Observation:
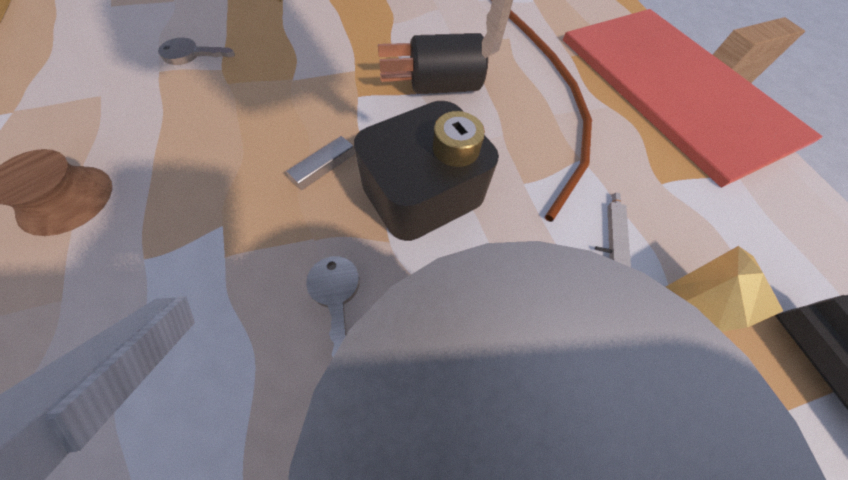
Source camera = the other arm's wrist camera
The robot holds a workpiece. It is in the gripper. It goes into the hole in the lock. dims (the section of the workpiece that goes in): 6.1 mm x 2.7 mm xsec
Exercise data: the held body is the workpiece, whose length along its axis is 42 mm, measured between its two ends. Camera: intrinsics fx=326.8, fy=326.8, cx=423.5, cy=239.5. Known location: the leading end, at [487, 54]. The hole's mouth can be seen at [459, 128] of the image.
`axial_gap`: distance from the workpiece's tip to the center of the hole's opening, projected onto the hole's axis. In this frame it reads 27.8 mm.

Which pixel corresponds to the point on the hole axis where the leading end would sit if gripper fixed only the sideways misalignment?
[472, 58]

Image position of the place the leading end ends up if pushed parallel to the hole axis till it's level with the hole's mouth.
[471, 125]

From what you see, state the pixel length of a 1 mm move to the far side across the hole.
1.9

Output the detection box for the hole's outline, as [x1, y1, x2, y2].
[451, 121, 468, 135]

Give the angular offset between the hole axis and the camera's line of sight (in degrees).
47

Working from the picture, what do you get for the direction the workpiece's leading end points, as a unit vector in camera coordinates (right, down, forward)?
[-0.04, 0.38, 0.93]

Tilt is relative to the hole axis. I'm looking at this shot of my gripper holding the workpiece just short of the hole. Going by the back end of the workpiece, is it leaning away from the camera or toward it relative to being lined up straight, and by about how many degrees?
Toward the camera, 5°

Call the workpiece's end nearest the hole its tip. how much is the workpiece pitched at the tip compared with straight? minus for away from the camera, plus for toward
-5°

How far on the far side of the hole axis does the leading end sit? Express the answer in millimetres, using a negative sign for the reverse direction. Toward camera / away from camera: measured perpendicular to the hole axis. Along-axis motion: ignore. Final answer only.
3

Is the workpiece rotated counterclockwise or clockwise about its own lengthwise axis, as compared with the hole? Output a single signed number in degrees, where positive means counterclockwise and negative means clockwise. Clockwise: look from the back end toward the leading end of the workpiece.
-3

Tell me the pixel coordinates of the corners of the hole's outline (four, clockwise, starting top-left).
[451, 124], [458, 121], [468, 132], [461, 135]
